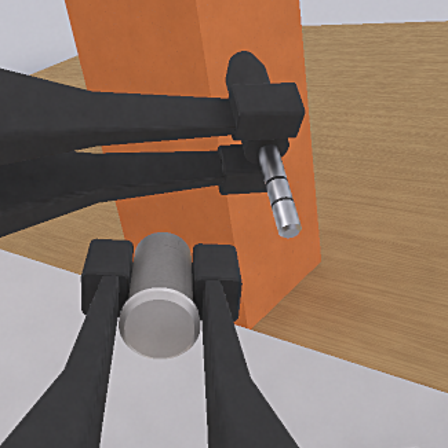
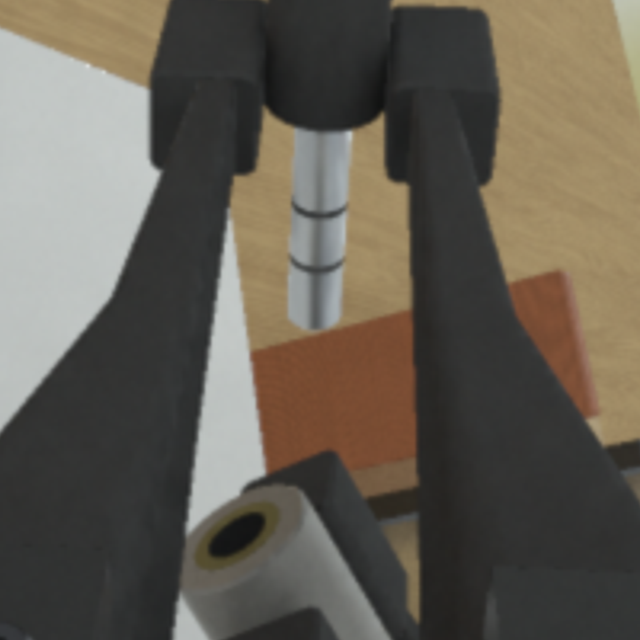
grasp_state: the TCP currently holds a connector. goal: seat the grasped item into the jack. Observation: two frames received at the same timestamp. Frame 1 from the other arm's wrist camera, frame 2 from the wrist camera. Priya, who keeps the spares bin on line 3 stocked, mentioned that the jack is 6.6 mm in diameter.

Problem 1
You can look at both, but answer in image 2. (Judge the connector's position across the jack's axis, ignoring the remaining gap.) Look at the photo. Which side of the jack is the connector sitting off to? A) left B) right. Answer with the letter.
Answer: B
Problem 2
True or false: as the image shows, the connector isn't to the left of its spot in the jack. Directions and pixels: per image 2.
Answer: True
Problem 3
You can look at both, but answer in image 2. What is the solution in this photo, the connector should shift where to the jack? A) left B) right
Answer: A
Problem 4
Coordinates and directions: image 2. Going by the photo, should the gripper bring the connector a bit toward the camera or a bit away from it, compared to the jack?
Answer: A bit toward the camera, 29.5 mm.
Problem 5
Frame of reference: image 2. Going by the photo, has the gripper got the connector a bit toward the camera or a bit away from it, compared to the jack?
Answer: A bit away from the camera, 29.5 mm.
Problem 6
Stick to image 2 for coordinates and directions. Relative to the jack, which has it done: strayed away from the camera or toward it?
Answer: away
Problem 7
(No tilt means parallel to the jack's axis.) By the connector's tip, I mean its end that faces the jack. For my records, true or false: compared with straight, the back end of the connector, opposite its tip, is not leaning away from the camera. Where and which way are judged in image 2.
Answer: True
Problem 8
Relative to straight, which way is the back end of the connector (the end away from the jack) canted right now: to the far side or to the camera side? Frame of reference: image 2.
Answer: Camera side
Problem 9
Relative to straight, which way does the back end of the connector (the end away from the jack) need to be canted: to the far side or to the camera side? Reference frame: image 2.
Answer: Far side
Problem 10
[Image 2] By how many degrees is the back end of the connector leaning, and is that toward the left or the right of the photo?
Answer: 24°, toward the right.
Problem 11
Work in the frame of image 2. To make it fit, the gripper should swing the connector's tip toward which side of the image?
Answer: Right
